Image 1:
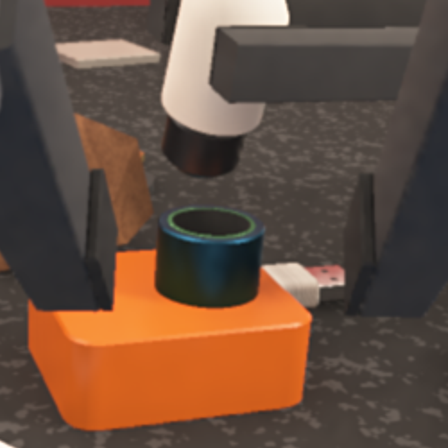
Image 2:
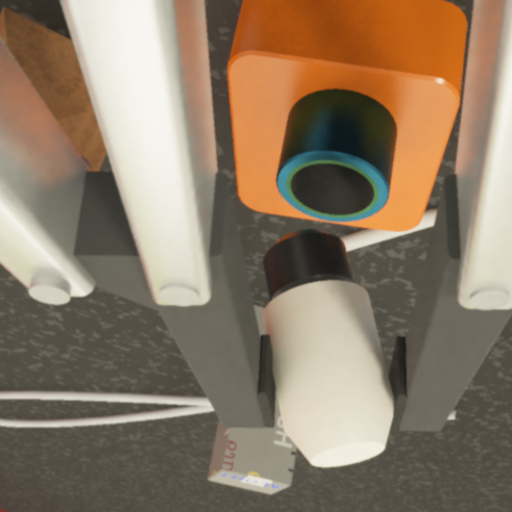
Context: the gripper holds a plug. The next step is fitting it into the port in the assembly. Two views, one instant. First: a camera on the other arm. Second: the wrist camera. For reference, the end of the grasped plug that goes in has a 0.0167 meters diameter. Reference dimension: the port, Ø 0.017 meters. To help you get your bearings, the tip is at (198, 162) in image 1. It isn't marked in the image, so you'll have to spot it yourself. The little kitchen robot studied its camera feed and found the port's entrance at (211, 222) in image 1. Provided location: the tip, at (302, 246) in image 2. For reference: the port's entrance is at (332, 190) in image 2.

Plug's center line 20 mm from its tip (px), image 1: (217, 80)
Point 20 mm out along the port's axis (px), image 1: (218, 131)
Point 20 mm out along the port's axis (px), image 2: (317, 278)
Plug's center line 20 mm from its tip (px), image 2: (321, 336)
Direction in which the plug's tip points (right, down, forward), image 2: [-0.19, -0.92, 0.34]
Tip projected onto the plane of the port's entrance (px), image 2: (311, 194)
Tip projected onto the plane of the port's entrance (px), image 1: (194, 216)

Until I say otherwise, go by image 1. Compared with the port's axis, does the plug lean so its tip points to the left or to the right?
Left

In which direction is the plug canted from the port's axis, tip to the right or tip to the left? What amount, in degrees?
8.2 deg left

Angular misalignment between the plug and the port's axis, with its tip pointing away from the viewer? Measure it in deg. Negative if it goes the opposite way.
17.5

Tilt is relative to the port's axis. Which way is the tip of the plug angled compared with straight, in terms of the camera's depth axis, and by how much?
Away from the camera, 17.5°

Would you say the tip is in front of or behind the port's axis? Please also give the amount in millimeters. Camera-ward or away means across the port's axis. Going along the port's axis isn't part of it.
3 mm behind

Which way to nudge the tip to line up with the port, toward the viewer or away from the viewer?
Toward
